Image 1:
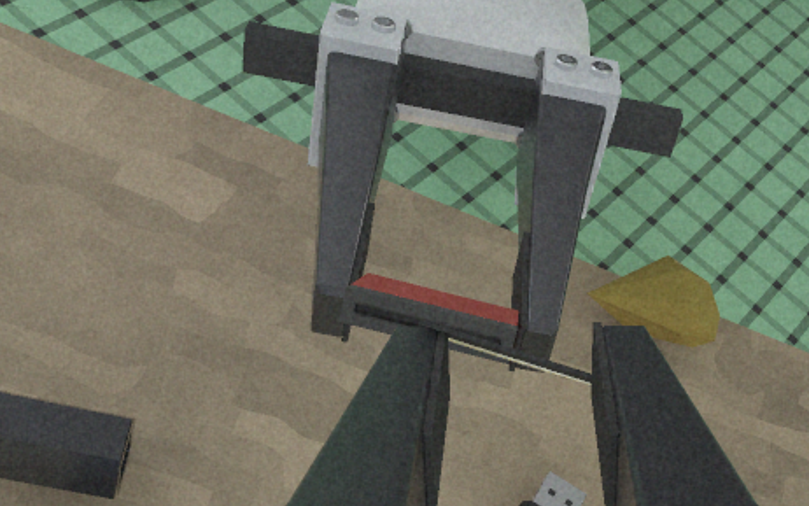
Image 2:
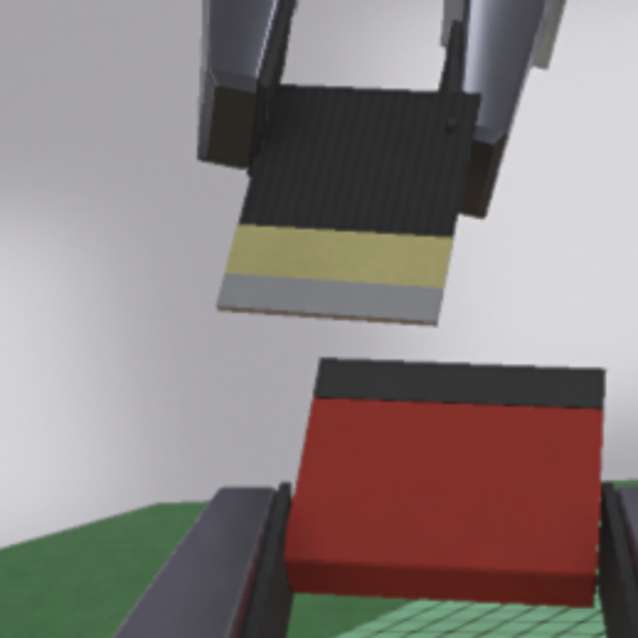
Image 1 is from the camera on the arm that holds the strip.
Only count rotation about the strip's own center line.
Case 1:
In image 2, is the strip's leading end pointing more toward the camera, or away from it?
Toward

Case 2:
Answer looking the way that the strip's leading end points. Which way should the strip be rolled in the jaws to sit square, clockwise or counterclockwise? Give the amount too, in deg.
Counterclockwise, 18°

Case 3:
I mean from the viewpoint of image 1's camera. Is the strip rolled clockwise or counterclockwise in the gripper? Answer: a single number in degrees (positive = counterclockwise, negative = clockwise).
-18

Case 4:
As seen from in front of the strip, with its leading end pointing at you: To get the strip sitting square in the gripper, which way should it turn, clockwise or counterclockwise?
Clockwise
